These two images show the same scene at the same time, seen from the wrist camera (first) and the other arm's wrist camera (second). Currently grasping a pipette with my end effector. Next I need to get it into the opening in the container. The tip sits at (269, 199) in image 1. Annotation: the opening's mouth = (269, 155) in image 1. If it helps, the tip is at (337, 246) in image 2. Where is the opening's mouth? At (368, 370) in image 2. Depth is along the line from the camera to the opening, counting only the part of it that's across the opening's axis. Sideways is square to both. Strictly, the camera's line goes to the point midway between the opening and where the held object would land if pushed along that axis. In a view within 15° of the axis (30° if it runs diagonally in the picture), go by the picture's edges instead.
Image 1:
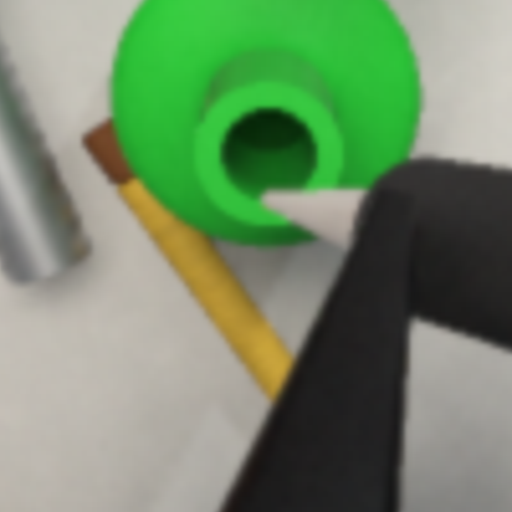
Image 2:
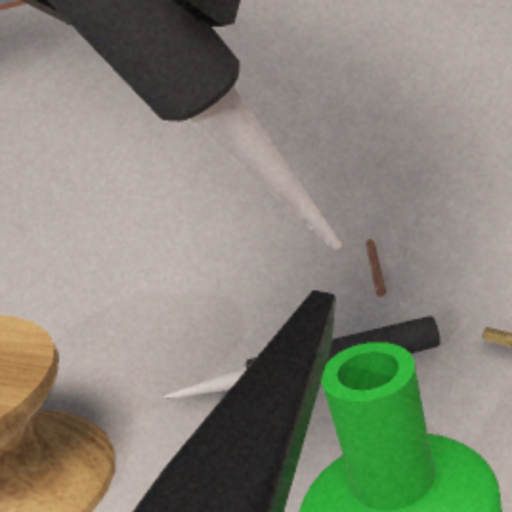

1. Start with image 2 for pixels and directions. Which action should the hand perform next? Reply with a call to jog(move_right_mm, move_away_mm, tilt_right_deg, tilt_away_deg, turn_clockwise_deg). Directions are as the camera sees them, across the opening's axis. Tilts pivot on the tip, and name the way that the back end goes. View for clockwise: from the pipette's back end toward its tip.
jog(0.2, 1.2, 25, 2, 0)
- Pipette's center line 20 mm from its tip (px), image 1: (365, 223)
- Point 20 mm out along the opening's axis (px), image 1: (270, 195)
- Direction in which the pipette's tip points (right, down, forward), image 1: [-0.55, -0.13, 0.82]
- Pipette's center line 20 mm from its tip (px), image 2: (251, 147)
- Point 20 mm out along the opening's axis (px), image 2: (346, 278)
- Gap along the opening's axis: 26.9 mm
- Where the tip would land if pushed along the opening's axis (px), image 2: (368, 374)
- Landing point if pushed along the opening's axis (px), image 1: (268, 144)
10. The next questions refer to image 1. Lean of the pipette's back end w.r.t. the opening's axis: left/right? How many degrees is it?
24° right
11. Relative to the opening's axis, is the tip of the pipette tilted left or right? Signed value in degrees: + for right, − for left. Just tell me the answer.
-24
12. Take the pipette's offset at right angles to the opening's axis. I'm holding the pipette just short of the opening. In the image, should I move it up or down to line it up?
down
